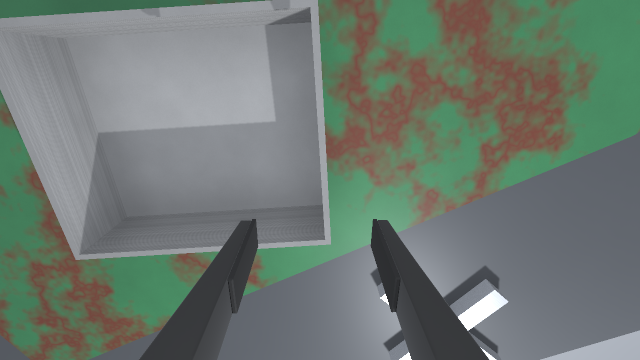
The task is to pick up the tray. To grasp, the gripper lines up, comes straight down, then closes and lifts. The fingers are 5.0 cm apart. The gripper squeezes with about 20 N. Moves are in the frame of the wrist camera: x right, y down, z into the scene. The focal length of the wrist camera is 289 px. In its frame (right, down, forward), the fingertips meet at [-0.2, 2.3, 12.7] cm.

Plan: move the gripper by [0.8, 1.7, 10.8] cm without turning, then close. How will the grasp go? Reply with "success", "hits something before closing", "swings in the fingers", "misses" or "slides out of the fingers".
hits something before closing

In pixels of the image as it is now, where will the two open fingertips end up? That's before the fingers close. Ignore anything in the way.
[296, 229] and [358, 228]

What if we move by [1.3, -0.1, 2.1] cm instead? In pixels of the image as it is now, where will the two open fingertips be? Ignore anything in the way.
[291, 222] and [389, 222]

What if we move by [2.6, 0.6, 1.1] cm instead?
[318, 242] and [422, 241]

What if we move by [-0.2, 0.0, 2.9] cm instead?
[265, 222] and [358, 222]
